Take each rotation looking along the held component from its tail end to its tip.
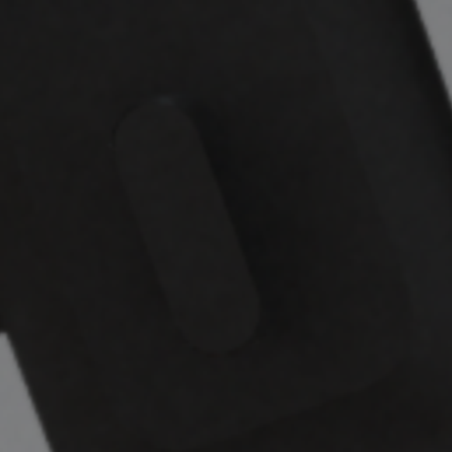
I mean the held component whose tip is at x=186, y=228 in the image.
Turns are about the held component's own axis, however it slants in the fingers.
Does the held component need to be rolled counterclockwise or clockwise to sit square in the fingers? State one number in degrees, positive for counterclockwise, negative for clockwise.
21.0
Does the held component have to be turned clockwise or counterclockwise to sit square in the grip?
counterclockwise
